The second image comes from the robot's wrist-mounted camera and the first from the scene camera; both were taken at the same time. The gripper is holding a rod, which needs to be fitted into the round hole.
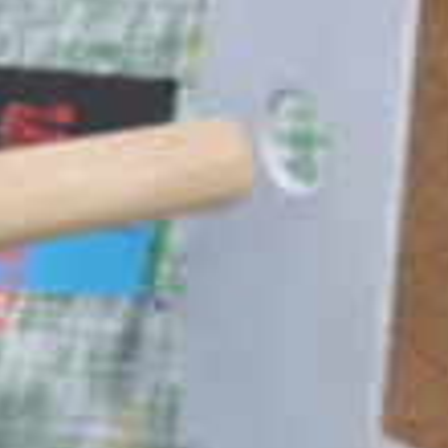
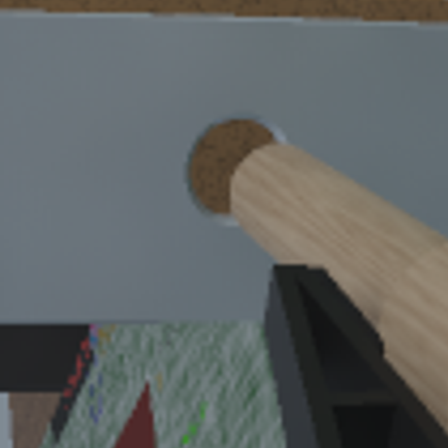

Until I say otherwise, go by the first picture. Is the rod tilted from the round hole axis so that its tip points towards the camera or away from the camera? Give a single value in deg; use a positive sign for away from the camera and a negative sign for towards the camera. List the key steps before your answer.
If it were straight, the rod would be seen about 51° from end-on
It's seen about 47° from end-on
Its tail end leans 51 - 47 = 4° towards the camera, so its tip points away from the camera
Final answer: 4
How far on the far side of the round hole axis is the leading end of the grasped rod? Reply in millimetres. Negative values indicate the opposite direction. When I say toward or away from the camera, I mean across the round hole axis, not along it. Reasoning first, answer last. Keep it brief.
The first picture: tip at (221, 162), round hole at (293, 141)
The second picture: tip at (277, 193), round hole at (240, 170)
Let g be the gap along the axis, d the offset away from the first picture's camera, and s the offset downward in the first picture
s ≈ 0.8 mm
In the first picture it looks 11.5 mm out along the axis: 0.76 g + 0.65 d = 11.5
In the second picture it looks -0.5 mm across the axis (down is positive): 0.51 d - 0.86 s = -0.5
Solving: g = 14.8 mm, d = 0.4 mm
Final answer: 0.4
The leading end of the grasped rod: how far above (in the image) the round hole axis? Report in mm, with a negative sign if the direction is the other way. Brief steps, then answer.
Tip at (221, 162), round hole at (293, 141)
Gap along the axis ≈ 14.9 mm
Pushed straight in, it lands at (293, 146)
Its miss has a component of 5.0 px down in the image
Scale that way ≈ 6.38 px/mm
Offset = 5.0 / 6.38 = 0.8 mm
Final answer: -0.8
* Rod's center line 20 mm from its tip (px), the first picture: (124, 179)
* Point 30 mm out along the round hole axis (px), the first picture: (145, 174)
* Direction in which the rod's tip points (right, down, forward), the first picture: [0.68, -0.13, 0.72]
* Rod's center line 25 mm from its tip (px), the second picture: (331, 233)
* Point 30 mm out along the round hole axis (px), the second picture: (308, 222)
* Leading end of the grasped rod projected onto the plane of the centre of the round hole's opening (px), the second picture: (245, 169)
